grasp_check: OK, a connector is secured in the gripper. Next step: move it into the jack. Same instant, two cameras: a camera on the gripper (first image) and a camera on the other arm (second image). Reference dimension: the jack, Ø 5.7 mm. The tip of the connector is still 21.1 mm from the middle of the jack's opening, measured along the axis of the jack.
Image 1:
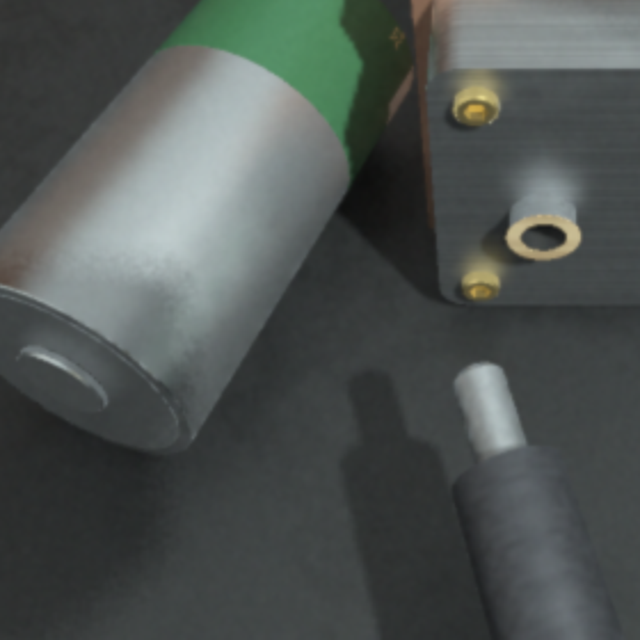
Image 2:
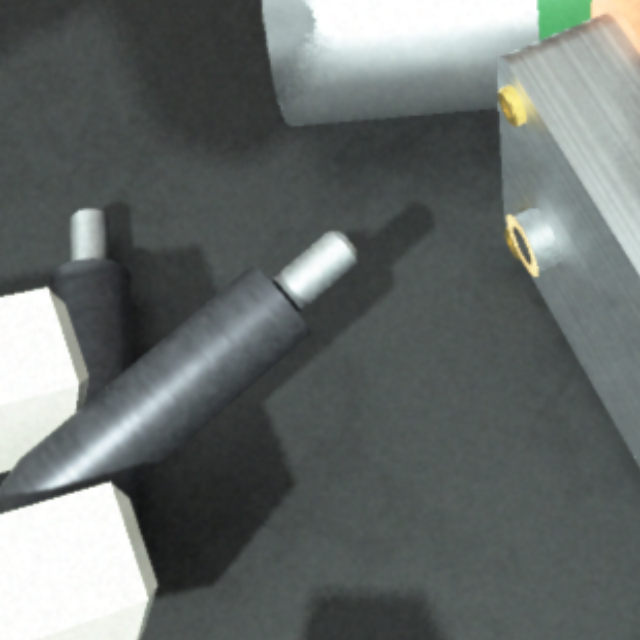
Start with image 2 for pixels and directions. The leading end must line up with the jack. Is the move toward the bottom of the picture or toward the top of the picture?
Down
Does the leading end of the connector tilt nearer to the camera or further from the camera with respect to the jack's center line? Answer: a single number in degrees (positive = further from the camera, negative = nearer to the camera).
5
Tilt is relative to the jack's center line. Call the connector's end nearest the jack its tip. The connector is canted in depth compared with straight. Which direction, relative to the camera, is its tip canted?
Away from the camera
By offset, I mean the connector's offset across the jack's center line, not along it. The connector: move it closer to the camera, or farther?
Farther
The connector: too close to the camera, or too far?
Too close
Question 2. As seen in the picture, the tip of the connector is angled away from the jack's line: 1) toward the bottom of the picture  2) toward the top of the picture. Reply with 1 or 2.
2
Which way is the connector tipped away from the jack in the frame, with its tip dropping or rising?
rising
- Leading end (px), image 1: (475, 372)
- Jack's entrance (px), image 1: (543, 237)
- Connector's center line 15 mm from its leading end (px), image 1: (519, 514)
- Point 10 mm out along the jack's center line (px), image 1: (546, 309)
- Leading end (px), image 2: (347, 243)
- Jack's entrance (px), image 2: (522, 245)
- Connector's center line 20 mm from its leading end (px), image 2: (225, 347)
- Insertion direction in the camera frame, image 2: [0.90, -0.39, 0.20]
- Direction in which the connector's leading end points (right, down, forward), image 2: [0.73, -0.63, 0.27]
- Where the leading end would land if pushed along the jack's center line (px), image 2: (495, 178)
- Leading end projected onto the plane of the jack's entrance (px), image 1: (478, 209)
